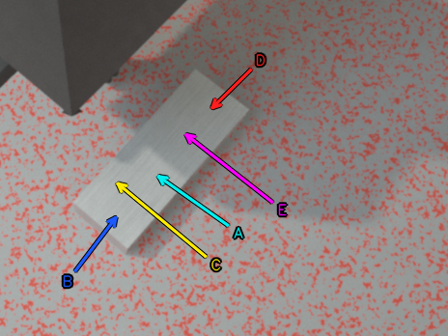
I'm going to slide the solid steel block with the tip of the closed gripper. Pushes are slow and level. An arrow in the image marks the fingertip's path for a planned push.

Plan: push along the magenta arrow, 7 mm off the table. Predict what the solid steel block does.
It slides, and turns counterclockwise by about 25° (seen from above).
